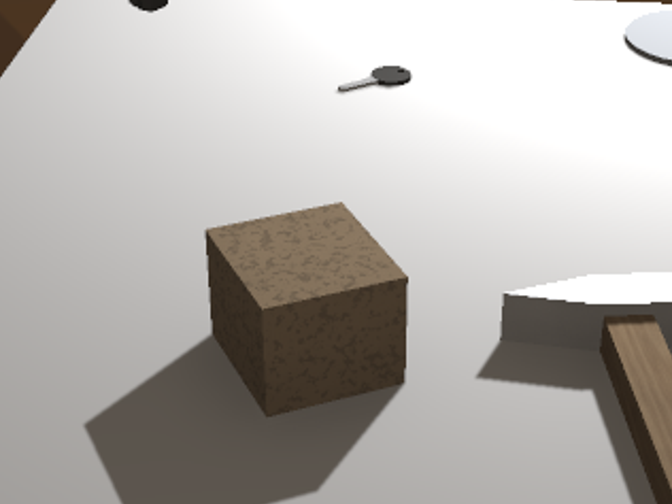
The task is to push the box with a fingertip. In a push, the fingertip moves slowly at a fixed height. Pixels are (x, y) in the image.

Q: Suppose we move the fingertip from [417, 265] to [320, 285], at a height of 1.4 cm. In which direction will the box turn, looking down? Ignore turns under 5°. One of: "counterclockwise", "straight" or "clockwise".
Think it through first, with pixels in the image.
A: In the image, it goes mostly left.
The center of mass is at [305, 306]. Projected to the push's height, it's at [305, 331].
The push's line passes above the center of mass.
Pushing left, above the center of mass, turns it counterclockwise.
Answer: counterclockwise
